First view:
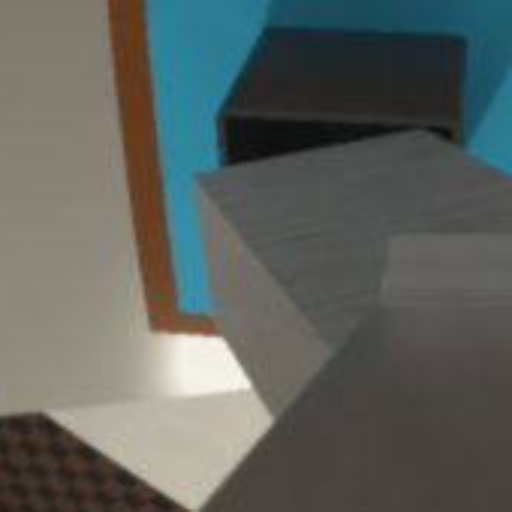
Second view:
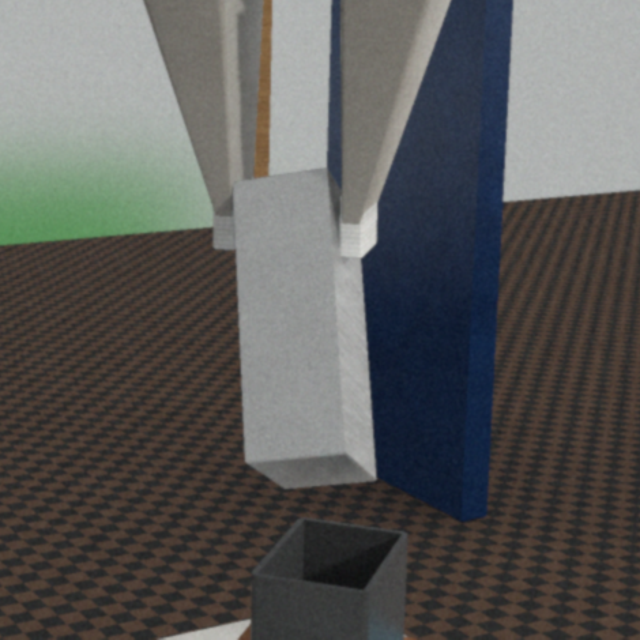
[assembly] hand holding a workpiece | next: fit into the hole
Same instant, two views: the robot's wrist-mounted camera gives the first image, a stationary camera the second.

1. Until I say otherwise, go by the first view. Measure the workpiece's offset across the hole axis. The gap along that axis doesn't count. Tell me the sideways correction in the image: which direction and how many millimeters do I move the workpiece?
Right, 2 mm

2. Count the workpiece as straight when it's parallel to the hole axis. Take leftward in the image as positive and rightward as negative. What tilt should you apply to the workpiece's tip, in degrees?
-23°

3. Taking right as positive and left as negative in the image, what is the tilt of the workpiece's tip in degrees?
-23°

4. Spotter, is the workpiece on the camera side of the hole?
Yes

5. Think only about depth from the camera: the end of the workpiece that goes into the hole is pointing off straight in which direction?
Away from the camera

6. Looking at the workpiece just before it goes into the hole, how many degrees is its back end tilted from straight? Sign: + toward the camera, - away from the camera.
+21°

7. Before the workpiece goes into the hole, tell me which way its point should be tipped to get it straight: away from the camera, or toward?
Toward

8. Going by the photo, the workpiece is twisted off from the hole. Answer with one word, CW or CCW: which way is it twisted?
CCW

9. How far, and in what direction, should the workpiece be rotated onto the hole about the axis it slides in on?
4 degrees clockwise

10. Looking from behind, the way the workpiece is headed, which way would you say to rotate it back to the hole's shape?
Clockwise.
